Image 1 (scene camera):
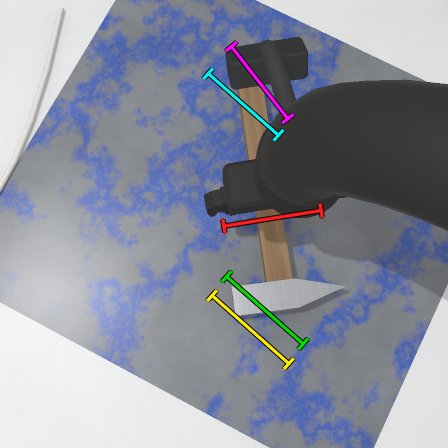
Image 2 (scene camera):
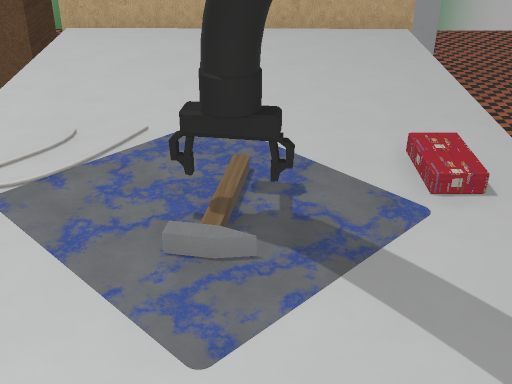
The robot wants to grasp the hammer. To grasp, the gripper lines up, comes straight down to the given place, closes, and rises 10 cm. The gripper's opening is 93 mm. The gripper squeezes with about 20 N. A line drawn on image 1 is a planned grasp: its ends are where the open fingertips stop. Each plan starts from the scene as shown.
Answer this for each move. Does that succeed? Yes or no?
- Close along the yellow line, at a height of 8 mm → No
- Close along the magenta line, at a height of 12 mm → No
